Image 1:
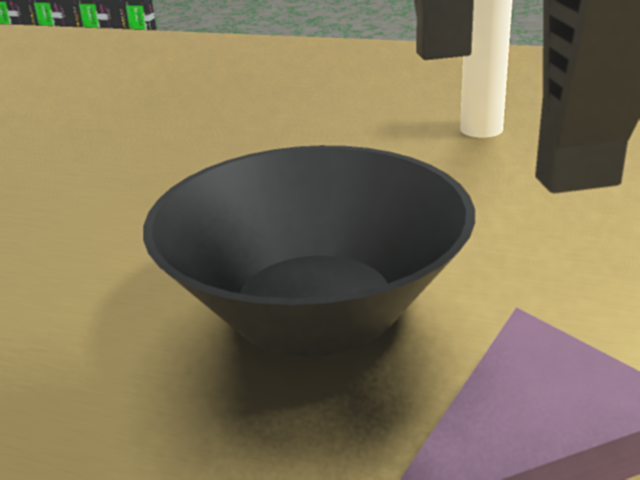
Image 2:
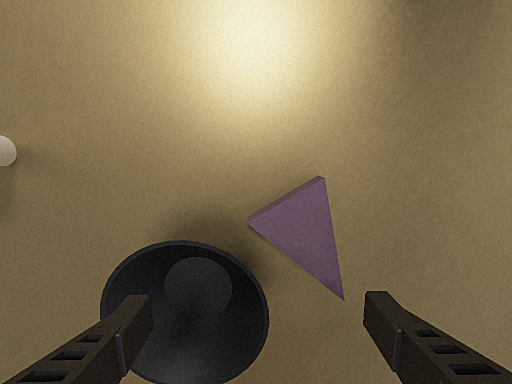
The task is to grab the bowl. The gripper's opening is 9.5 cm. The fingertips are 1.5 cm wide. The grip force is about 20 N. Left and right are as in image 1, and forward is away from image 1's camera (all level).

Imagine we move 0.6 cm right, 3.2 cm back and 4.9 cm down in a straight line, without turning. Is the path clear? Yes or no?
Yes
